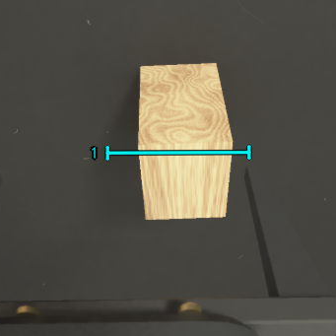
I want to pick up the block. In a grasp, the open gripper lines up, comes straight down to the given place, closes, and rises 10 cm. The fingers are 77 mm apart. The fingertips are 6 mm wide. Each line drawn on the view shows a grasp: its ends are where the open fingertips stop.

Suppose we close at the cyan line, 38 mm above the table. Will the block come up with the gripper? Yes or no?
Yes
